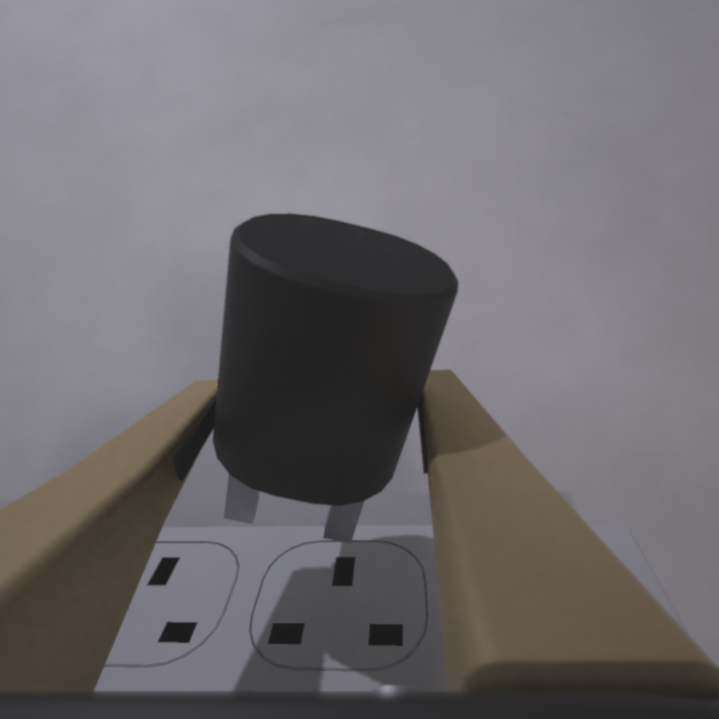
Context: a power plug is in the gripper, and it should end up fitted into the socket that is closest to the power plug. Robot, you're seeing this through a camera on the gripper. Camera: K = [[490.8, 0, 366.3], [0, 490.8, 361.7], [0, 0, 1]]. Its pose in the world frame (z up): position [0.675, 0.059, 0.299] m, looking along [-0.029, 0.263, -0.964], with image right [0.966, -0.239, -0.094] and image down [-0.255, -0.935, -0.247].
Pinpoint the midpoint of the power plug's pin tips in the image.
[296, 493]
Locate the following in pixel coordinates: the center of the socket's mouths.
[340, 596]
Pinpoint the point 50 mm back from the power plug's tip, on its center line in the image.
[336, 308]
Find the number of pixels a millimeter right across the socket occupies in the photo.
4.3
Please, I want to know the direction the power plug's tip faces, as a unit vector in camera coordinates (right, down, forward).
[-0.22, 0.83, 0.50]
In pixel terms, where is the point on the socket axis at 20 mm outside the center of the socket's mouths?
[332, 533]
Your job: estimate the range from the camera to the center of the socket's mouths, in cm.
12.9 cm
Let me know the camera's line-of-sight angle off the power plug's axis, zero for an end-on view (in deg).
43°
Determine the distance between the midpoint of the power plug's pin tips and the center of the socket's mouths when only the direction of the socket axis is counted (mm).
22 mm
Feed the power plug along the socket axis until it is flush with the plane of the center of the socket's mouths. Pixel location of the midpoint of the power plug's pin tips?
[307, 560]
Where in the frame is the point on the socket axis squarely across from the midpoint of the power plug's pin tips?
[331, 527]
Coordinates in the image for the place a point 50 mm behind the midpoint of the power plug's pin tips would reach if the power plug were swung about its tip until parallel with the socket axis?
[263, 293]
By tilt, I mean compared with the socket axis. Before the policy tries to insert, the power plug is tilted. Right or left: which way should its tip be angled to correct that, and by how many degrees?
Right, 15 degrees
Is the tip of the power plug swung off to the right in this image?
No.
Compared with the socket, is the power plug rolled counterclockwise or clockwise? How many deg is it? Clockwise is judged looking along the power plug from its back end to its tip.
Counterclockwise, 1°
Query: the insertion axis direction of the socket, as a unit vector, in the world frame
[-0.17, -0.75, -0.64]
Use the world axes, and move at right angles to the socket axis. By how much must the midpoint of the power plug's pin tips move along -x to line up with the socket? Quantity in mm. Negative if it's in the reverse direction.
-8
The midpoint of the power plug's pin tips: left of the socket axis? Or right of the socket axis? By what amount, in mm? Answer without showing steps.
Left, 7 mm
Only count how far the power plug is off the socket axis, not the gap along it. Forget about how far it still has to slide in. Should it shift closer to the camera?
Yes
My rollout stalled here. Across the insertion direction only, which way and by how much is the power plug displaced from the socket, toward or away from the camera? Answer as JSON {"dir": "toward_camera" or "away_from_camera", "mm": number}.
{"dir": "away_from_camera", "mm": 13}
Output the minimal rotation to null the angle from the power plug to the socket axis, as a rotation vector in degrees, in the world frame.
[-7, -10, 13]
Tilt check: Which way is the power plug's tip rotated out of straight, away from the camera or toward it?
The tip is rotated 9° away from the camera.
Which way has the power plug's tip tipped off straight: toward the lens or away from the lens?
Away from the lens, by 9°.
